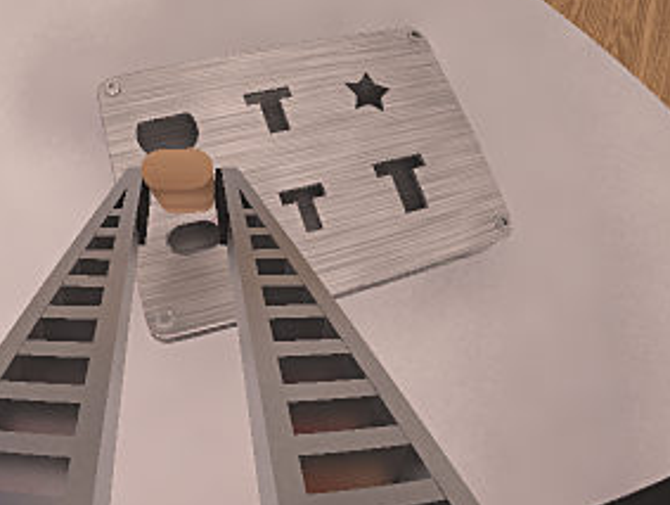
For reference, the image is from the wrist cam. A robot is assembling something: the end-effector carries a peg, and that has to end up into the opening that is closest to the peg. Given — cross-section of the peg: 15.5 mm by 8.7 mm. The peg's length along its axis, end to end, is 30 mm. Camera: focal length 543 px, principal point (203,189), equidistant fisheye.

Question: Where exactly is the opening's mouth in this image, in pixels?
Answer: (194,235)
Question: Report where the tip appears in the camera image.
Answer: (187,196)
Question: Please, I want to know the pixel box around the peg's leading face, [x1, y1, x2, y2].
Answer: [158, 180, 216, 213]
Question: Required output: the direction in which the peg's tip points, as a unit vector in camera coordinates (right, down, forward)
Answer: [0.05, 0.21, 0.98]
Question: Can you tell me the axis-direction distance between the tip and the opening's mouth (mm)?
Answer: 20.1 mm
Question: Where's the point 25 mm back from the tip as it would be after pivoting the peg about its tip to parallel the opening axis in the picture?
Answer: (188,155)
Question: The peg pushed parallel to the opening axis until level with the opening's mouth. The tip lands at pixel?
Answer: (186,221)
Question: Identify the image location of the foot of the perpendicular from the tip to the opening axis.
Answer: (195,212)
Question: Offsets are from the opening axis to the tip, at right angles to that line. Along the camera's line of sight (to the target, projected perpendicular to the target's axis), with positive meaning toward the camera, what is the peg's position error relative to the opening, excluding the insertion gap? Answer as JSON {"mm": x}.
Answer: {"mm": -4.4}
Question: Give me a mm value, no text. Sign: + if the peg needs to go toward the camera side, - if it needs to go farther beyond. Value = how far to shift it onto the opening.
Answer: 4.4
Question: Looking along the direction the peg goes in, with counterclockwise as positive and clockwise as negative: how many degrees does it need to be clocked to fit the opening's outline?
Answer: 14°
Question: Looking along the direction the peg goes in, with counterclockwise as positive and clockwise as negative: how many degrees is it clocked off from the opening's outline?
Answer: -14°
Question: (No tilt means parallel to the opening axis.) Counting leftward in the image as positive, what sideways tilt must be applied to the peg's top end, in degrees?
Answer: -4°
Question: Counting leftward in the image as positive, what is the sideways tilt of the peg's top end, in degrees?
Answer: 4°
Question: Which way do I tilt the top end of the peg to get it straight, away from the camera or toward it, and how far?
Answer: Away from the camera, 10 degrees
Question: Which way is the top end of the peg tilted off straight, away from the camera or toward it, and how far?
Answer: Toward the camera, 10 degrees
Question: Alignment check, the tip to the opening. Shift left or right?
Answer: Right
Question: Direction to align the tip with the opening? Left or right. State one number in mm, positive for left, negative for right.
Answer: -2.5
